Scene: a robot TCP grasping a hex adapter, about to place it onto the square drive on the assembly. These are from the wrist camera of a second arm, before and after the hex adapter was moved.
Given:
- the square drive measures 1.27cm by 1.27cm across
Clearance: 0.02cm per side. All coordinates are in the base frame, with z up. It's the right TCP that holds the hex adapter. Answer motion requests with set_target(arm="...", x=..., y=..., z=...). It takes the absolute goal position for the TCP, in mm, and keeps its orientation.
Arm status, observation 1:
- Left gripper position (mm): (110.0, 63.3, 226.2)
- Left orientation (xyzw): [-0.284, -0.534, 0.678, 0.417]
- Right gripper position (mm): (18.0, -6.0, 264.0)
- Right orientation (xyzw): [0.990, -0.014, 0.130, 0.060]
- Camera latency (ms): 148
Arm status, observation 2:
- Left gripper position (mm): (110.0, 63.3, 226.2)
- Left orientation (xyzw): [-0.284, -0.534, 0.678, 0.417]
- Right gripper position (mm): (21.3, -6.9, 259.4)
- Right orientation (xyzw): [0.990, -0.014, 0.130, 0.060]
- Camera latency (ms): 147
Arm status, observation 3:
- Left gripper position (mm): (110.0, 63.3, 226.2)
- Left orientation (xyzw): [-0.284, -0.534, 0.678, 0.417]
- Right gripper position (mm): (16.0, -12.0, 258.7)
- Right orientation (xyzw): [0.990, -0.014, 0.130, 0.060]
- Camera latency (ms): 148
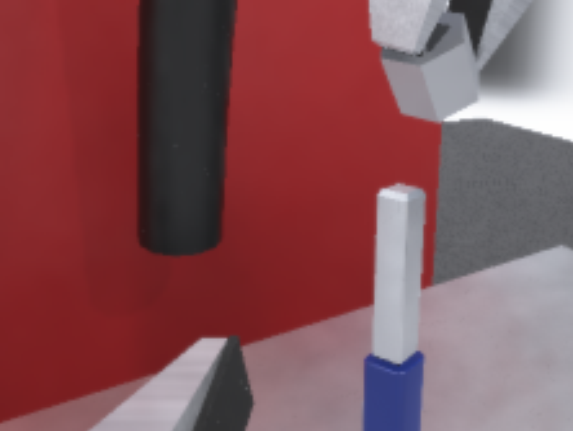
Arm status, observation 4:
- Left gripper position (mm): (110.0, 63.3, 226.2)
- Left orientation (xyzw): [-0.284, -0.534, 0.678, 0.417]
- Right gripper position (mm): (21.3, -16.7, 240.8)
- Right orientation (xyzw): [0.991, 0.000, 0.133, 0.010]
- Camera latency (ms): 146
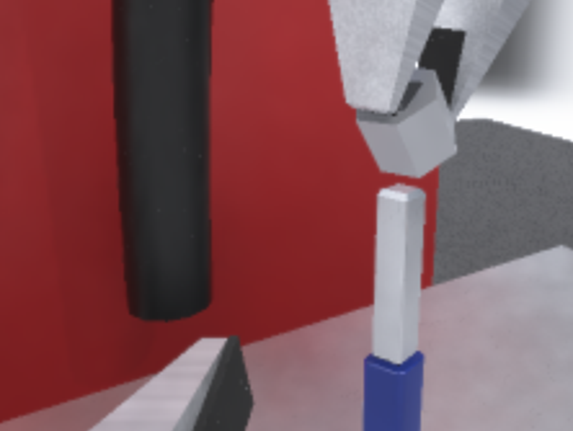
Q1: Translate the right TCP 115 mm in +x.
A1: set_target(arm="right", x=136.3, y=-16.7, z=240.8)
